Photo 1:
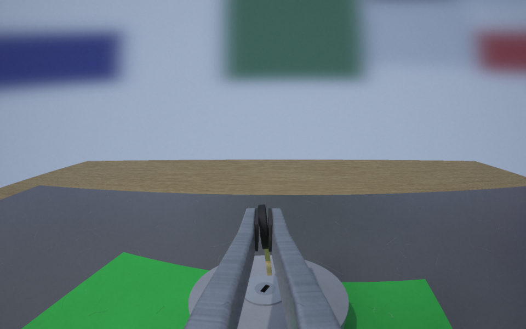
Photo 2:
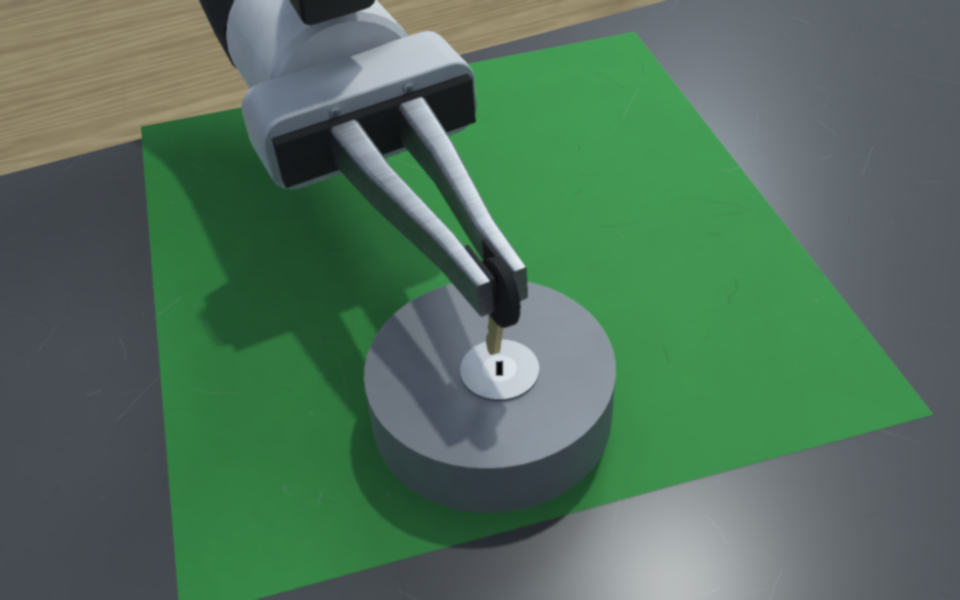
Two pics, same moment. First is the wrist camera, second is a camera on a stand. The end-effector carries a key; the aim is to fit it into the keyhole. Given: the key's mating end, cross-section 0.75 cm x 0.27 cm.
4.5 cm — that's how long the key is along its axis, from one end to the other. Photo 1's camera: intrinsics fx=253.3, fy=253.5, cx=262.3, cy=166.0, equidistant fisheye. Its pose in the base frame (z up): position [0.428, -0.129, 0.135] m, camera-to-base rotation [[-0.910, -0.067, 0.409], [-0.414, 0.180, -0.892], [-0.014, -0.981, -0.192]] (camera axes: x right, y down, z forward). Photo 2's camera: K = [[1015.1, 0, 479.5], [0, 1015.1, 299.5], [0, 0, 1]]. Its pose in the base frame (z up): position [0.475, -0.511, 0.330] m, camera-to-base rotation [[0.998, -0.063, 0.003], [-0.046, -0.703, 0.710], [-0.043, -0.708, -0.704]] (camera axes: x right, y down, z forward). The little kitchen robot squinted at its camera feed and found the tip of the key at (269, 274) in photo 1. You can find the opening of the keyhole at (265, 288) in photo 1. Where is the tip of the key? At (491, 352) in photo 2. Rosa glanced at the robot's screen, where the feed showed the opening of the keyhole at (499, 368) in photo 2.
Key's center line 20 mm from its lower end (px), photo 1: (266, 246)
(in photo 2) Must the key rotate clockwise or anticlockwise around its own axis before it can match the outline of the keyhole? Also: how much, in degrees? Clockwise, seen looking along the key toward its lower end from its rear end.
28° clockwise
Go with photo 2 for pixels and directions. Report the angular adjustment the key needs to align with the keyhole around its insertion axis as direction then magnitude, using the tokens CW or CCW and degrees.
CW 28
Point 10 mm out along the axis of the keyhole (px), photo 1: (265, 276)
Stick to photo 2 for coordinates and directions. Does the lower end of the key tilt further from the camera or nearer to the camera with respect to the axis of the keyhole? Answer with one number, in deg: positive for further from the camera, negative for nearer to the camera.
1
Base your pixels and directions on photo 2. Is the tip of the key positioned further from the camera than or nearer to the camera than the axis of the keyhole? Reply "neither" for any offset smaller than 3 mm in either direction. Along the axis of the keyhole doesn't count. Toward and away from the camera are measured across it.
neither
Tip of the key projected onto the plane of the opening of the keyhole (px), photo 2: (492, 371)
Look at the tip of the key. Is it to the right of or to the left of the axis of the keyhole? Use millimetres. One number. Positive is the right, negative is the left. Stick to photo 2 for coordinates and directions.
-2.6
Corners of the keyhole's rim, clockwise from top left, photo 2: (495, 360), (503, 360), (503, 376), (495, 376)
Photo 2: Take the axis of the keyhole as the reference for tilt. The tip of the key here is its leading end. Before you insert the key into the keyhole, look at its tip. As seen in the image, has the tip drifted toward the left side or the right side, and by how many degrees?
The left side, 7 degrees
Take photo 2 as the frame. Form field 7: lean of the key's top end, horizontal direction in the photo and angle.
Right, 7°
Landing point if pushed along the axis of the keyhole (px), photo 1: (269, 288)
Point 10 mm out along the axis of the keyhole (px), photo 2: (498, 351)
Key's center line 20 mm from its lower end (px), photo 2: (496, 316)
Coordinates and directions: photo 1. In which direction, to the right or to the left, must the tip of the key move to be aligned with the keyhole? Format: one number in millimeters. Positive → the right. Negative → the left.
-2.9
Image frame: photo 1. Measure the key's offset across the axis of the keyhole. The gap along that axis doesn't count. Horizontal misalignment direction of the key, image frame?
right
